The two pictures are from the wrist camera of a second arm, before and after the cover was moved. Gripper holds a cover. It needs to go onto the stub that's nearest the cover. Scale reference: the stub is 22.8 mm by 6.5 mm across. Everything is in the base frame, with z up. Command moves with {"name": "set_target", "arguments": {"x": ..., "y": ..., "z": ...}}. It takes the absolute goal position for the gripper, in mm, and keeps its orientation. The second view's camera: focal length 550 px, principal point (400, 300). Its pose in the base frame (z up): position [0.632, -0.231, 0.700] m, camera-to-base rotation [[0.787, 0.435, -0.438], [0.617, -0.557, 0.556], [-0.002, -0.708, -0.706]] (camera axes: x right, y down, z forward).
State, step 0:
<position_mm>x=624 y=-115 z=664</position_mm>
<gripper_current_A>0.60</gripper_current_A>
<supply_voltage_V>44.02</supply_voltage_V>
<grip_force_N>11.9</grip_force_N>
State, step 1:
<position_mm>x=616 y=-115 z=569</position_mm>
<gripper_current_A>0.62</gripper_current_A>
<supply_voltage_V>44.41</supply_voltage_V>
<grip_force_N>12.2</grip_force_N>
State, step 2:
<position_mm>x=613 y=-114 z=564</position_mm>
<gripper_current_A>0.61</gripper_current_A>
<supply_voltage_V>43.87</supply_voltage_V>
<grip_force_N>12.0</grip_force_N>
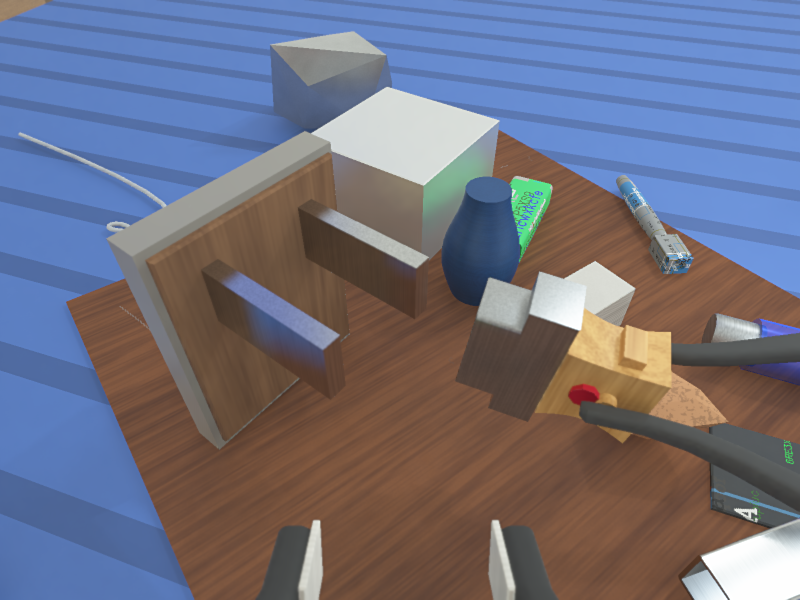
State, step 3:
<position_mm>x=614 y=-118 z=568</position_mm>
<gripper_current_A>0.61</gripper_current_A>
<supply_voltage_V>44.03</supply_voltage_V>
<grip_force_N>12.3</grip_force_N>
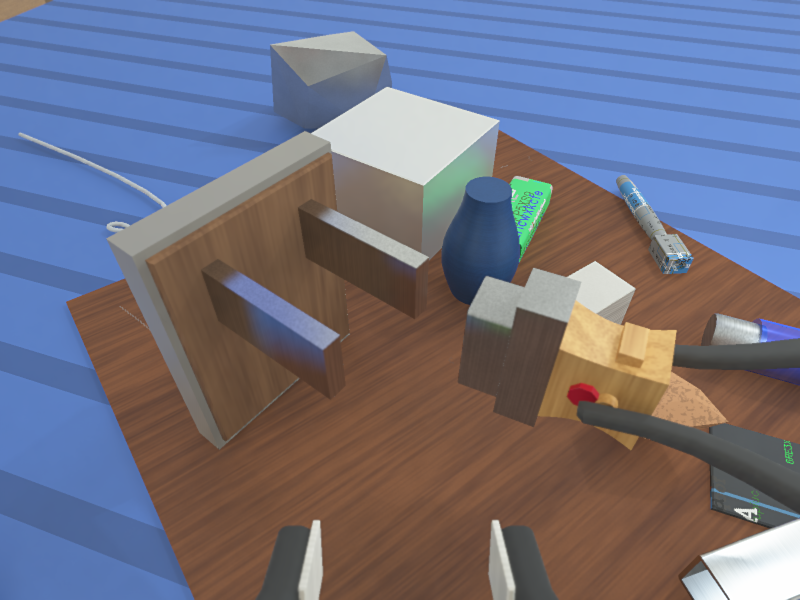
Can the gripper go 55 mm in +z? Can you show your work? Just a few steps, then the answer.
Now at x=614 y=-118 z=568
Move by x=0 y=0 z=55
x: 614 + 0 = 614
y: -118 + 0 = -118
z: 568 + 55 = 623
Answer: {"name": "set_target", "arguments": {"x": 614, "y": -118, "z": 623}}
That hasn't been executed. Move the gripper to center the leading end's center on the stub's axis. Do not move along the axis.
{"name": "set_target", "arguments": {"x": 614, "y": -119, "z": 576}}
